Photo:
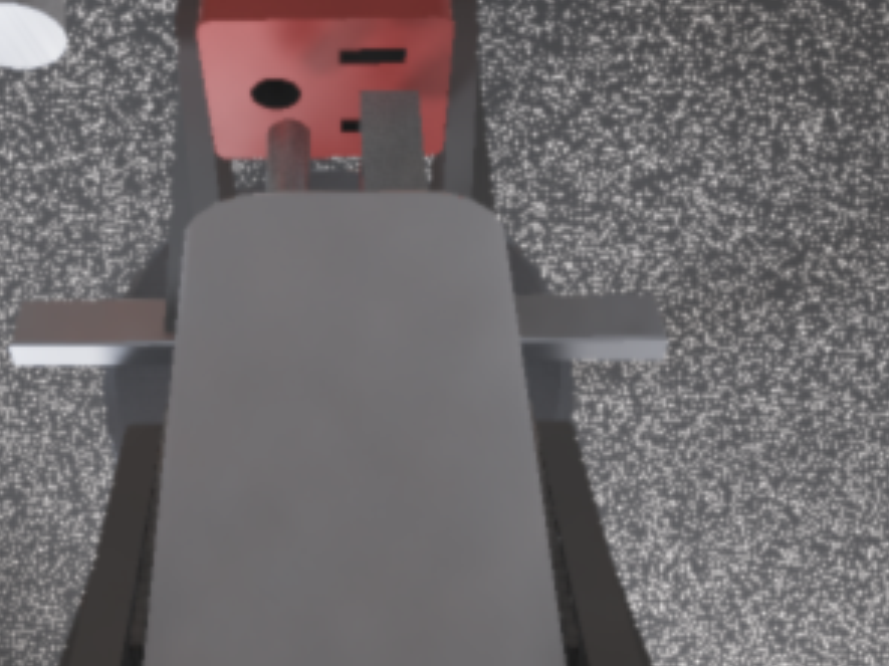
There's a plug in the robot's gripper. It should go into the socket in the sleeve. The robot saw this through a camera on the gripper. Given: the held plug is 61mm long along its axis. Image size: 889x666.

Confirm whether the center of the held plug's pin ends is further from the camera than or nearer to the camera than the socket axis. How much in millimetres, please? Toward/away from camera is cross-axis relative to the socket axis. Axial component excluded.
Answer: Further, 0.3 mm
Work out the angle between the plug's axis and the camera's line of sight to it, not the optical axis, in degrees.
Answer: 54°
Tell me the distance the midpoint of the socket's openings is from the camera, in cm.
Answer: 12.5 cm
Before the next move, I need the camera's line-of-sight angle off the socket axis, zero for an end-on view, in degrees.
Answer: 52°
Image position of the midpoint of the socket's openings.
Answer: [327, 93]
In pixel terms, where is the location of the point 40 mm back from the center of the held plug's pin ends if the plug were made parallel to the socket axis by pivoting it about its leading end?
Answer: [349, 516]
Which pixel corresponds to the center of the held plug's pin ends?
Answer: [341, 128]
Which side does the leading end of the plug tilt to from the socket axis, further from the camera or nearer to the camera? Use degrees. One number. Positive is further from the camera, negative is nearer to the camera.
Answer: 0
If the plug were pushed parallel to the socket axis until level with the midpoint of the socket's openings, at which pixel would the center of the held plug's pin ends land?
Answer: [341, 94]
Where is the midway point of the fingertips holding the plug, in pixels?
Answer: [348, 435]
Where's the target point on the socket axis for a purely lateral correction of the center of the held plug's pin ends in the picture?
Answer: [327, 126]
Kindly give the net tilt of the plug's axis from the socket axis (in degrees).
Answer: 0°
